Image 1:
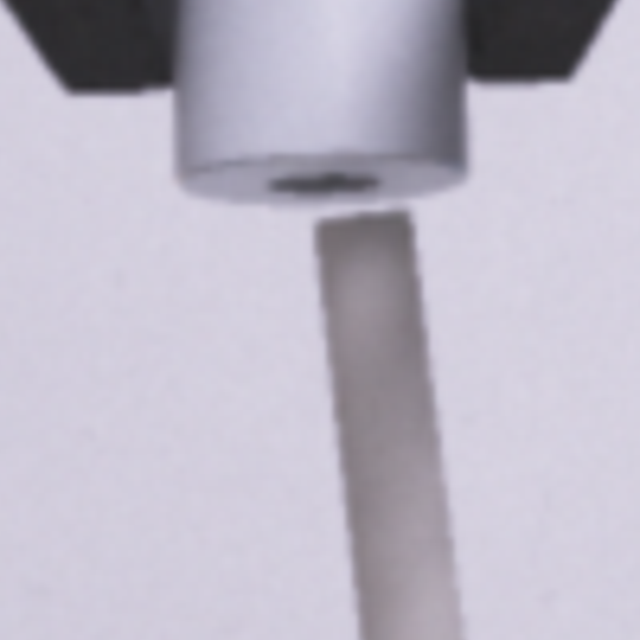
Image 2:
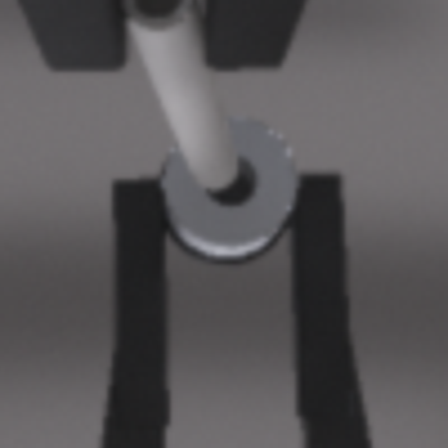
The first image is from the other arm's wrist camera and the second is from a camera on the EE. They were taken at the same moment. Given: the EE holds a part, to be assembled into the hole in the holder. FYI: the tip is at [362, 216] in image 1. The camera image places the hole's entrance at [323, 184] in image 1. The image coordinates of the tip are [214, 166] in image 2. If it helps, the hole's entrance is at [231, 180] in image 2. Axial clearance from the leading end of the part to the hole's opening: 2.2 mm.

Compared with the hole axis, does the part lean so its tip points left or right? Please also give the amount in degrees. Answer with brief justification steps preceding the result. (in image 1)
Tip at [362, 216]
30 mm back along its center line: [410, 622]
If it were straight, that would be at [373, 628]
The difference has a component of 37.4 px right
At about 13.81 px/mm, that's 37.4 / 13.81 = 2.7 mm
Its rear end leans asin(2.7 / 30) = 5° that way, so its tip points left
Answer: 5 deg left
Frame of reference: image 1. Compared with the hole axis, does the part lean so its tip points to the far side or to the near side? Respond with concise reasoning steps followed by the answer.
If it were straight, the part would be seen about 81° from end-on
It's seen about 85° from end-on
Its rear end leans 85 - 81 = 4° to the far side, so its tip points to the near side
Answer: Near side
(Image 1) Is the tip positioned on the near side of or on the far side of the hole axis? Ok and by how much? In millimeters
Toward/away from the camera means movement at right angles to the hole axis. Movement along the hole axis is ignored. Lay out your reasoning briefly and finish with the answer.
Tip at [362, 216], hole at [323, 184]
Gap along the axis ≈ 2.2 mm
Pushed straight in, it lands at [361, 188]
Its miss has a component of 4.8 px to the far side
Scale that way ≈ 2.22 px/mm
Offset = 4.8 / 2.22 = 2.2 mm
Answer: 2.2 mm to the far side
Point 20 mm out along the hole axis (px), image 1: [330, 457]
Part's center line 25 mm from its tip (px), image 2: [203, 133]
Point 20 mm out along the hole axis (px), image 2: [236, 164]
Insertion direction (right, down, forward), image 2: [-0.10, 0.20, 0.97]
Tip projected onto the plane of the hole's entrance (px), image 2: [213, 168]
